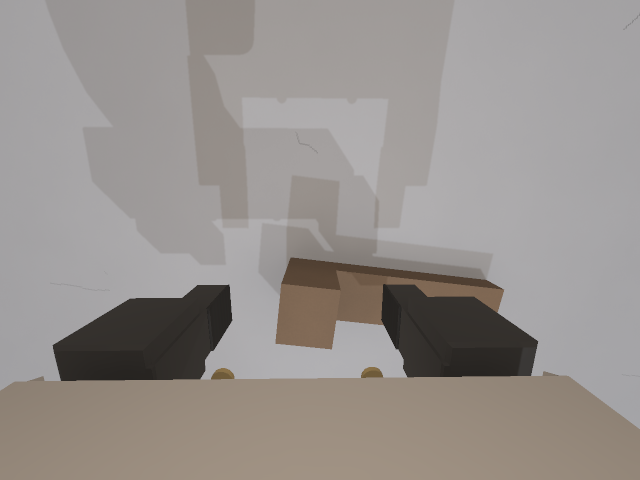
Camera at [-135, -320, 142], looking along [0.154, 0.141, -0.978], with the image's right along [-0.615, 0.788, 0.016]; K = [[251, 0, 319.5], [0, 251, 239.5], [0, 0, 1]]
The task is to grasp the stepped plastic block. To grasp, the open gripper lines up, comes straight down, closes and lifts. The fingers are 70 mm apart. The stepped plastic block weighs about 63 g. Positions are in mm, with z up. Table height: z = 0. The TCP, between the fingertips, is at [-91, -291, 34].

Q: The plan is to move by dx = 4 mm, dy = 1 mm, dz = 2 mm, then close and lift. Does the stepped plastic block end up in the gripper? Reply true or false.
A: true
